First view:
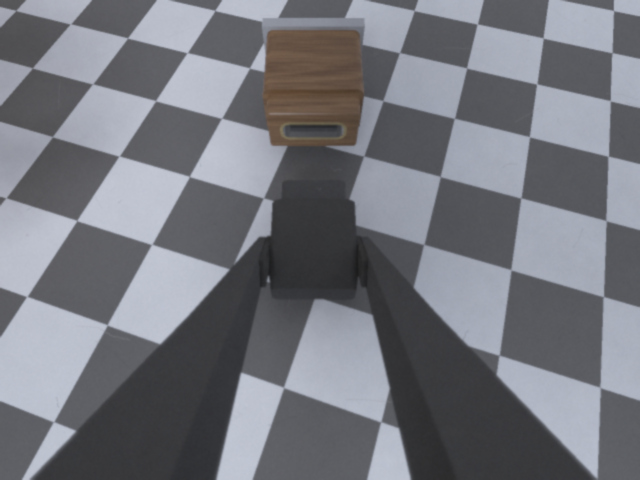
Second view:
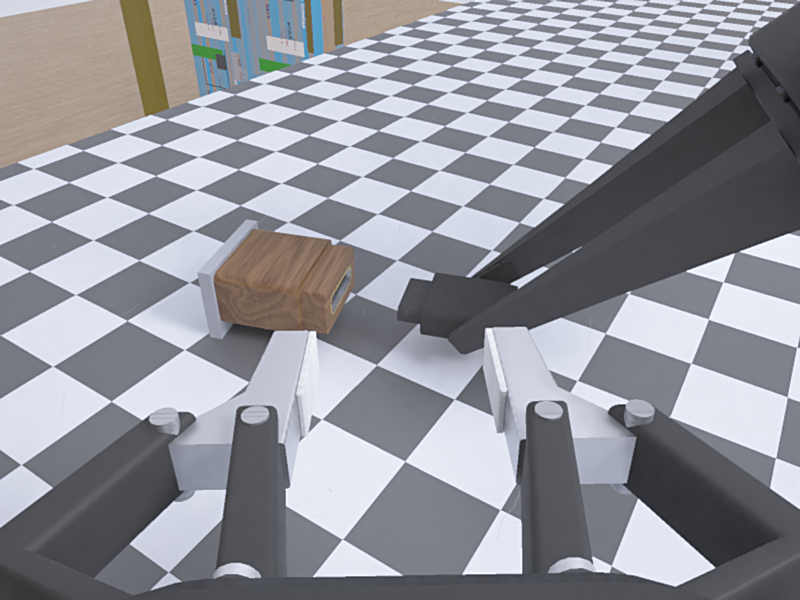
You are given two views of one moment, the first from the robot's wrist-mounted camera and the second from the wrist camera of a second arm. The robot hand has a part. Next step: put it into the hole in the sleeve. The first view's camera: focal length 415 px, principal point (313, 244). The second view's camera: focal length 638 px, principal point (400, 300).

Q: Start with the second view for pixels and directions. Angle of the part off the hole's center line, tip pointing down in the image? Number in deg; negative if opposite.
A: -0.1
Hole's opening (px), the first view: (313, 131)
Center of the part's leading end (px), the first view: (313, 184)
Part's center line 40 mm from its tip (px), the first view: (313, 284)
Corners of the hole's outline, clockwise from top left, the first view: (282, 124), (344, 124), (343, 137), (283, 137)
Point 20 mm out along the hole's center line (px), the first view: (313, 171)
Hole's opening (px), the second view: (341, 289)
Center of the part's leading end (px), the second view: (404, 298)
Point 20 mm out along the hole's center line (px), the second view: (388, 296)
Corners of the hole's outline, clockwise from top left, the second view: (350, 265), (350, 281), (332, 314), (331, 298)
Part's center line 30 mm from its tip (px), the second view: (478, 310)
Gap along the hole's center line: 26.2 mm
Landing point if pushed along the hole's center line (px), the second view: (341, 288)
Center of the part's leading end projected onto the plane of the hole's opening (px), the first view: (313, 130)
